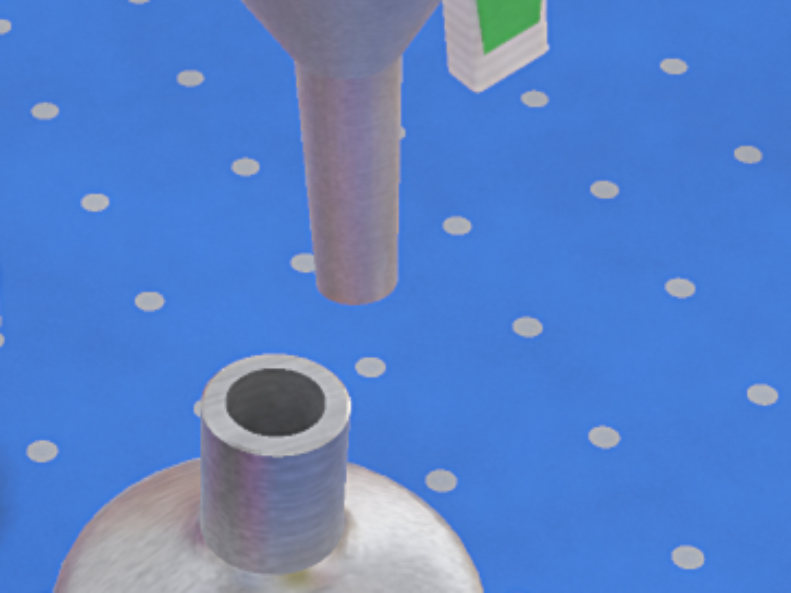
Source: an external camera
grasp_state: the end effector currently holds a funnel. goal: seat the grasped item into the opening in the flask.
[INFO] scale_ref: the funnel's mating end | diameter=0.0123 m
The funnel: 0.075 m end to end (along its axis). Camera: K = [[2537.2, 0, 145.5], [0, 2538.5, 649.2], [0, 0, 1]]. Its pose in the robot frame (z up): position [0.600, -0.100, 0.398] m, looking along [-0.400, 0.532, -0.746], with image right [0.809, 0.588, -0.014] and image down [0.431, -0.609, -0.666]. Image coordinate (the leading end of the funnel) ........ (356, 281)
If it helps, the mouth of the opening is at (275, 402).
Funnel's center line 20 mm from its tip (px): (351, 138)
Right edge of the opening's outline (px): (326, 404)
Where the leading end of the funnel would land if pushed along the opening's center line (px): (345, 460)
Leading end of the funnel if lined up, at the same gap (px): (281, 223)
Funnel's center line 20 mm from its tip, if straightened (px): (364, 148)
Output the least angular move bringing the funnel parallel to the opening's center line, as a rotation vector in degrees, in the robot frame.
[2, 7, 0]
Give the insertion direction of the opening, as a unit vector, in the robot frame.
[0.00, 0.00, -1.00]
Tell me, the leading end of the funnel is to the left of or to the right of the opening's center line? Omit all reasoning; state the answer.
Right
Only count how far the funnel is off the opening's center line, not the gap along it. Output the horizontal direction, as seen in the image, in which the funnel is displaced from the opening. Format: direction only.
right
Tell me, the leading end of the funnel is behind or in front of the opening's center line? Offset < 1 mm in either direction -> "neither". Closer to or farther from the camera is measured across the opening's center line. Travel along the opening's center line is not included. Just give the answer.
In front
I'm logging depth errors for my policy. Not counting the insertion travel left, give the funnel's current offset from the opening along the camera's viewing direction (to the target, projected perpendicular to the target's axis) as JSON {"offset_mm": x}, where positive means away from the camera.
{"offset_mm": -11}
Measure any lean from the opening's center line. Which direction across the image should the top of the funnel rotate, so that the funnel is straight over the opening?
Right
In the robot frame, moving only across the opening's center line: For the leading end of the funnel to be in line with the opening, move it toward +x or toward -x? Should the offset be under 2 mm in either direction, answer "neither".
-x
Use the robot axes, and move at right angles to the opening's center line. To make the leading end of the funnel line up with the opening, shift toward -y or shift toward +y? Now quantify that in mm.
4 mm +y
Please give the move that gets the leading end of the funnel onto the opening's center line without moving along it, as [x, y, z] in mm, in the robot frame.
[-13.7, 4.0, 0.0]
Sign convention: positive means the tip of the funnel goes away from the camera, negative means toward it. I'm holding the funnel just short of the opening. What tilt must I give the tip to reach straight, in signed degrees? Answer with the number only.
5
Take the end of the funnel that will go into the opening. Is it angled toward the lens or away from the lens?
Toward the lens
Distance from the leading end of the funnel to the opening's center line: 14 mm
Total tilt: 7°
